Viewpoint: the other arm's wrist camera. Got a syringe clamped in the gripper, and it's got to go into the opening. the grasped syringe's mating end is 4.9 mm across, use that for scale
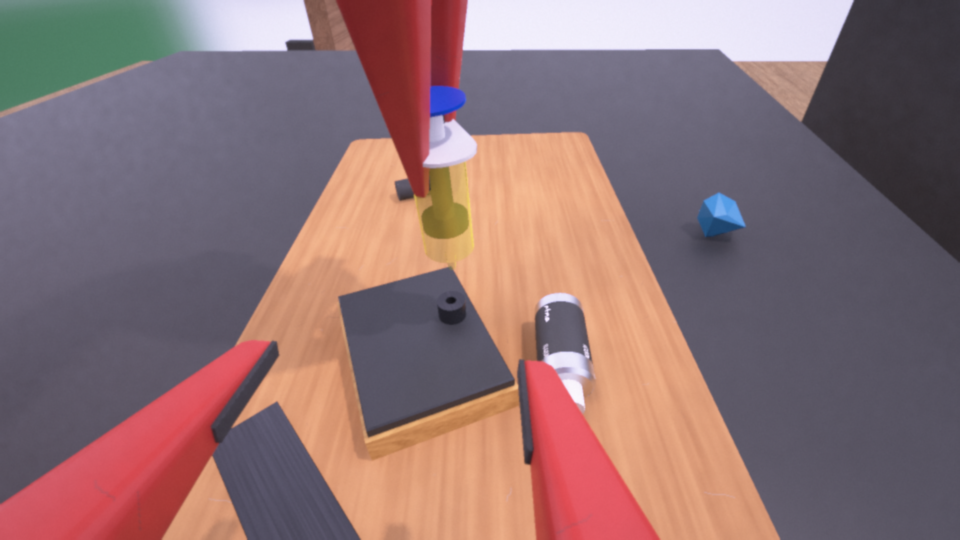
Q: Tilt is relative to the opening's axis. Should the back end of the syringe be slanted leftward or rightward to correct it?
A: It should be slanted rightward.
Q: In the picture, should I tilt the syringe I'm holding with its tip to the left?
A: Yes
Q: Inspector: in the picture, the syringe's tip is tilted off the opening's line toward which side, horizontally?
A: Right
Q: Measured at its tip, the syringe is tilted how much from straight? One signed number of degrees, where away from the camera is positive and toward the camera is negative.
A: +1.8°
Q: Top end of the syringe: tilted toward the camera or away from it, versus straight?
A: Toward
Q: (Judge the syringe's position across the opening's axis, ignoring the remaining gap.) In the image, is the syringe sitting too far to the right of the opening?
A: Yes
